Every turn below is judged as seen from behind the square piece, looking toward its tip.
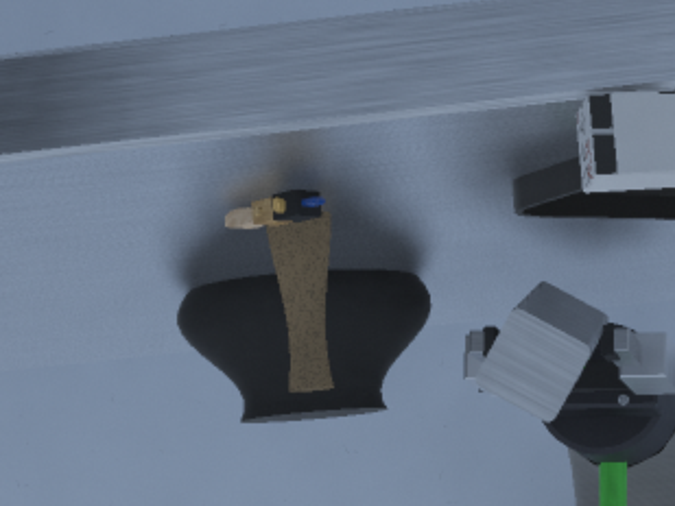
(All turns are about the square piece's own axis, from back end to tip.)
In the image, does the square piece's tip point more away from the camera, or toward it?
Toward
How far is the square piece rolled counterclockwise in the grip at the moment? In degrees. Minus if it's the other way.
30
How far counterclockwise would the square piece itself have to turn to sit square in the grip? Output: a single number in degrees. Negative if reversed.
-30
